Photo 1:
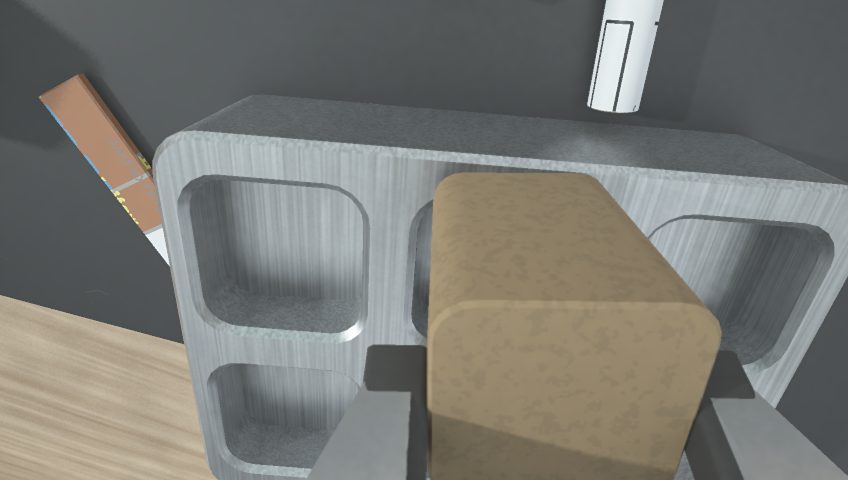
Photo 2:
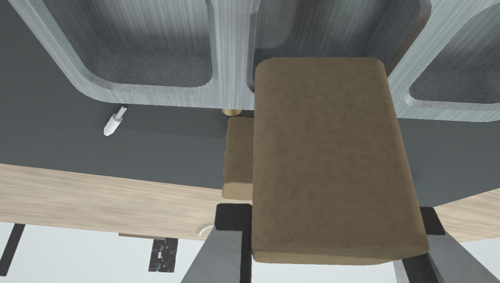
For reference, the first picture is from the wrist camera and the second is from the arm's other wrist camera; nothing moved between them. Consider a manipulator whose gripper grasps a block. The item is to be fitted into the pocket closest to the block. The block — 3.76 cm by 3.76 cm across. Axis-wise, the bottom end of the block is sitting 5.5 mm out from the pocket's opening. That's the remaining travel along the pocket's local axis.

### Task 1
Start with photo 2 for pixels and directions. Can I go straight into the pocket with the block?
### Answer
No. Roll the block 5° clockwise, as seen from its rear end. Shift the block 5.5 mm right and 12.0 mm closer to the camera. Then push it straight in.
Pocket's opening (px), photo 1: (497, 284)
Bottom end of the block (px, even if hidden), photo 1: (513, 249)
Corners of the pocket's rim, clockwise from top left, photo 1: (419, 199), (601, 214), (563, 357), (408, 344)
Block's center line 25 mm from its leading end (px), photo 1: (531, 310)
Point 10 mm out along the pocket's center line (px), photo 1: (501, 306)
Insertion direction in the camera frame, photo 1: [0.03, -0.45, 0.89]
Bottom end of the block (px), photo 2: (311, 96)
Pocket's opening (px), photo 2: (324, 56)
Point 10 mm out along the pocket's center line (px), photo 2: (328, 81)
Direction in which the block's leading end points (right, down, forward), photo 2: [0.02, -0.89, 0.46]
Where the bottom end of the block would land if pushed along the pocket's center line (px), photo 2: (310, 83)
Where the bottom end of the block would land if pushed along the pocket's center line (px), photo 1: (510, 238)
